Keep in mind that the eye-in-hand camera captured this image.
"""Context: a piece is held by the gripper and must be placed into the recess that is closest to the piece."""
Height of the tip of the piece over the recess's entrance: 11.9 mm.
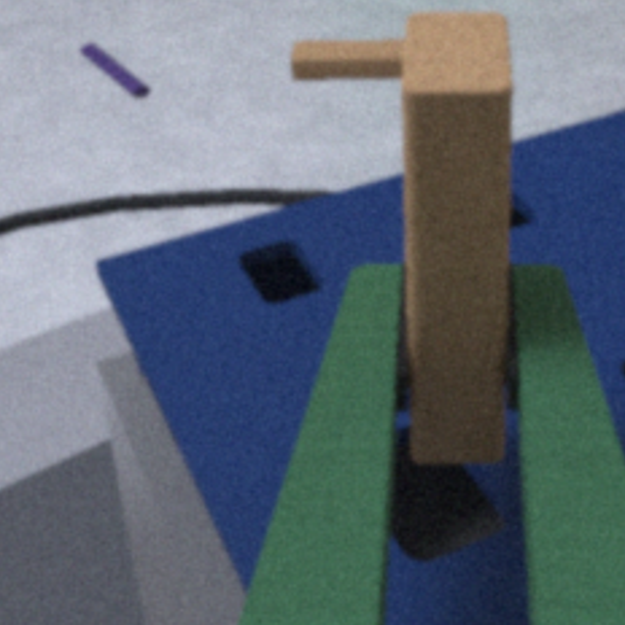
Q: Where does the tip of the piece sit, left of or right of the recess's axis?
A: right
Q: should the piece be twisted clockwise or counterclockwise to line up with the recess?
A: counterclockwise
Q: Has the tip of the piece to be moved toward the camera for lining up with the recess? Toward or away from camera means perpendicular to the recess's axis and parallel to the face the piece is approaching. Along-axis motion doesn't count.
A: yes
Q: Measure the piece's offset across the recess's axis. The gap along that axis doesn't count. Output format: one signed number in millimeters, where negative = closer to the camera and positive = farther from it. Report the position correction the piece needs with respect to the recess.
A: -1.2
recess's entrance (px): [426, 486]
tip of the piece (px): [457, 410]
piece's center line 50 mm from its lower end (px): [457, 56]
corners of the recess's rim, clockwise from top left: [340, 451], [437, 414], [518, 523], [413, 569]
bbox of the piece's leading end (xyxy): [410, 361, 504, 465]
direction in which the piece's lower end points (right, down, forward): [-0.01, 0.87, 0.49]
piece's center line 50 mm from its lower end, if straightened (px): [457, 56]
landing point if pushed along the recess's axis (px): [457, 478]
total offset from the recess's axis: 4.2 mm
